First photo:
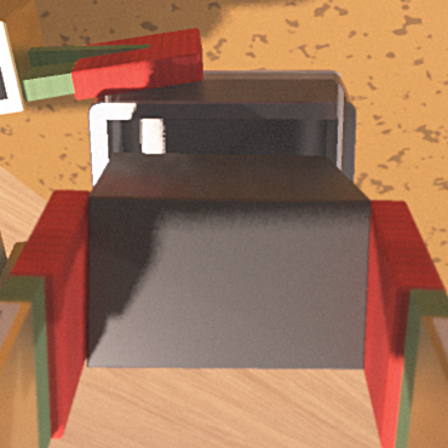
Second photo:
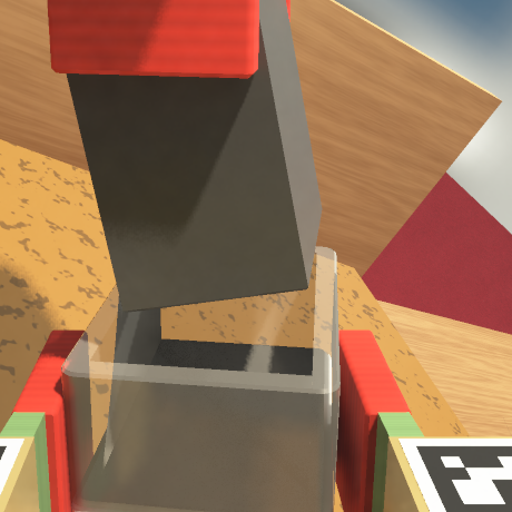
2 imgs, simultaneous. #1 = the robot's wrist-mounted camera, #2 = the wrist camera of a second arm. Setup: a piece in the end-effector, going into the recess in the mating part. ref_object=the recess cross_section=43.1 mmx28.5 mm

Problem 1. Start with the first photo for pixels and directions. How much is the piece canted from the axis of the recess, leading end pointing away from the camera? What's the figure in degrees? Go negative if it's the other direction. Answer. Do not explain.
+12

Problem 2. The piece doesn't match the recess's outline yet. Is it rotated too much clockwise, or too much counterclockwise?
It's rotated too much clockwise.

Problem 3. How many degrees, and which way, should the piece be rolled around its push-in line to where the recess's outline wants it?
2° counterclockwise.

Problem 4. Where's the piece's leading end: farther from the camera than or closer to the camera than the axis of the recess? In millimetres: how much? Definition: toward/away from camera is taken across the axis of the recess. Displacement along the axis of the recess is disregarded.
farther, 2.5 mm

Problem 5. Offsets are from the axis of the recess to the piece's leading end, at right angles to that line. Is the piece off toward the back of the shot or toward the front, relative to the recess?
Toward the back

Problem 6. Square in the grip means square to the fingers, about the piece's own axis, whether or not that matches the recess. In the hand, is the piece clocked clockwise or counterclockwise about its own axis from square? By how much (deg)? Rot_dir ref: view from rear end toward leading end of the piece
0°

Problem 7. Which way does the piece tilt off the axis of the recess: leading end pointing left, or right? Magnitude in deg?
left, 3°

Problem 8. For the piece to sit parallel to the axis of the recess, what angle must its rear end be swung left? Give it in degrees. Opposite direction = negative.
+3
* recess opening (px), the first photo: (222, 190)
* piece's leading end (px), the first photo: (218, 218)
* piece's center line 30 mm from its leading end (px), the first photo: (225, 266)
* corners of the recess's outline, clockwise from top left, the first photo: (106, 119), (338, 119), (333, 258), (113, 257)
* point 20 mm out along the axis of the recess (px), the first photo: (219, 237)
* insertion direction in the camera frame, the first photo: [0.03, -0.29, 0.96]
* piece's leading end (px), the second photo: (236, 255)
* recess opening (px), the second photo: (220, 298)
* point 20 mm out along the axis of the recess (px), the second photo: (220, 171)
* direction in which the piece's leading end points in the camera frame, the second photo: [0.20, 0.96, 0.21]
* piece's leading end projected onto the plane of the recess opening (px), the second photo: (236, 300)
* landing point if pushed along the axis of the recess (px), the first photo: (219, 202)
